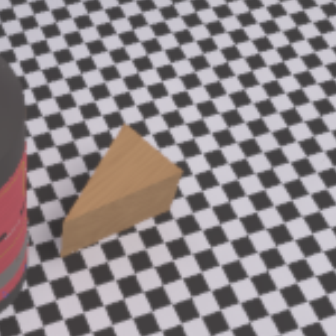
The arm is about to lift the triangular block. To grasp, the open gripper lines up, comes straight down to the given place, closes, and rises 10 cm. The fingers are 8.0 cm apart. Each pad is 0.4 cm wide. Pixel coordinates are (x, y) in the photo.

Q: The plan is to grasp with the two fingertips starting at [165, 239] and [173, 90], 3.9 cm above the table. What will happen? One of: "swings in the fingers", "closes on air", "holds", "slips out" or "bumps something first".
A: closes on air
